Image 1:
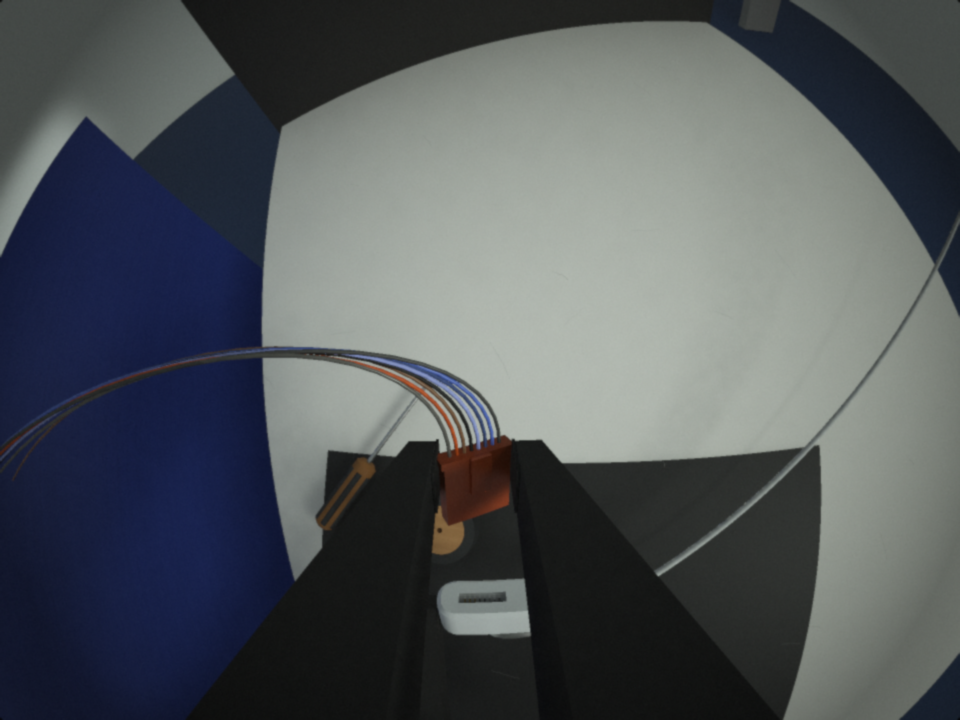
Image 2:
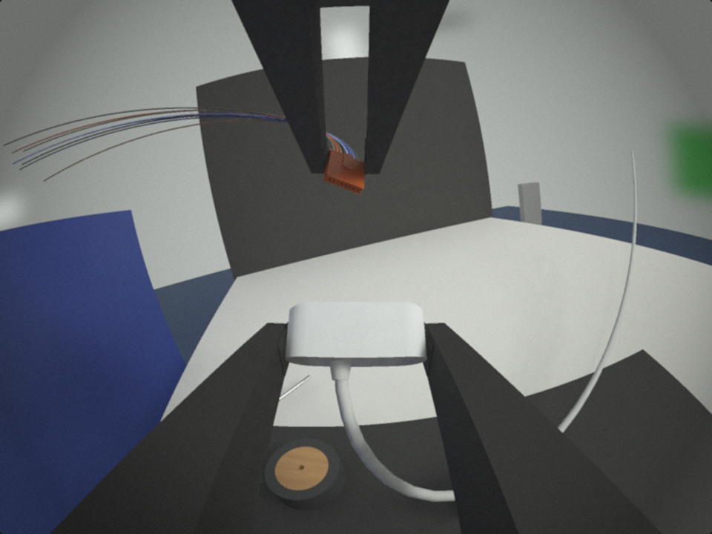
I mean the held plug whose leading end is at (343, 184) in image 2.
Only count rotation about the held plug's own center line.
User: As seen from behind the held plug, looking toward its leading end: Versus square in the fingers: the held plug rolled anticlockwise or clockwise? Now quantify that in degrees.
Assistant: Anticlockwise, 26.5°
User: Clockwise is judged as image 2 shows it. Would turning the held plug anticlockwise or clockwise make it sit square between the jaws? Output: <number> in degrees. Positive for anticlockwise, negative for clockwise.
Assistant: 26.5
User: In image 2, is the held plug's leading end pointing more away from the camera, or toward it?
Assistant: Toward
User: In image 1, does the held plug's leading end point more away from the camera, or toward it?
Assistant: Away
